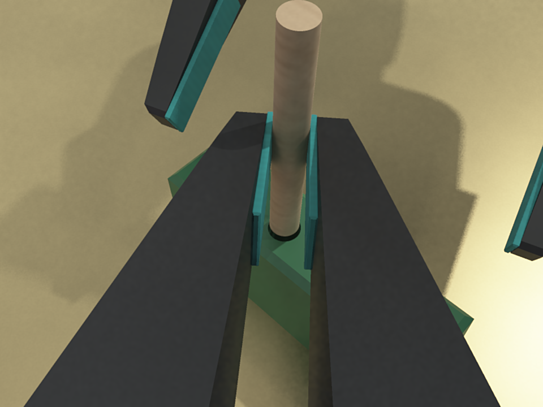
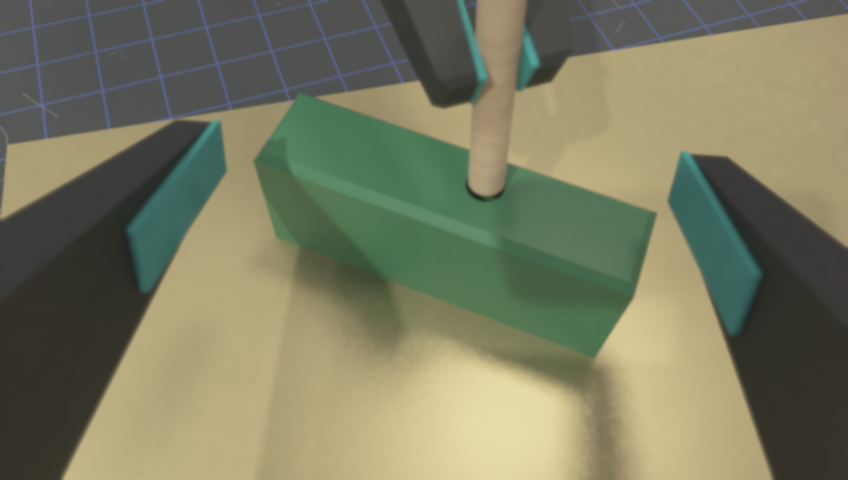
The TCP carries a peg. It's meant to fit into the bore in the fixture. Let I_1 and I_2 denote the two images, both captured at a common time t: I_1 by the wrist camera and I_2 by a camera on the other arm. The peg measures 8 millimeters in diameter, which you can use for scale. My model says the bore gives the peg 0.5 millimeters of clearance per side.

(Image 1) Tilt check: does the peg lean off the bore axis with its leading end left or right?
Left
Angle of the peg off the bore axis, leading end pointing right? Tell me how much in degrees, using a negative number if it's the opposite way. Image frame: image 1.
-2.0
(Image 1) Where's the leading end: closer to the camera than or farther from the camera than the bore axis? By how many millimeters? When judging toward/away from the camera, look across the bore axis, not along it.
0.2 mm farther
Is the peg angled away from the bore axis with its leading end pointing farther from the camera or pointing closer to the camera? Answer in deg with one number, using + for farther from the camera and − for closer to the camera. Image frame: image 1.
2.9
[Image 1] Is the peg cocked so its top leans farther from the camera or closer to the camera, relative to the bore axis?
Closer
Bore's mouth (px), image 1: (284, 227)
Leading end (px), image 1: (284, 223)
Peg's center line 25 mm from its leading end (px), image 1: (288, 167)
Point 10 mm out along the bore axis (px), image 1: (284, 206)
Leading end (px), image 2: (486, 181)
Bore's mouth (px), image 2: (485, 185)
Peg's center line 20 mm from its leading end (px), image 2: (491, 118)
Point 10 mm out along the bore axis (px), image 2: (490, 157)
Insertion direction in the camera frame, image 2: [-0.03, 0.52, 0.86]
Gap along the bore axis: 1.9 mm
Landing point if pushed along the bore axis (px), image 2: (485, 186)
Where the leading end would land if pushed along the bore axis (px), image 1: (284, 227)
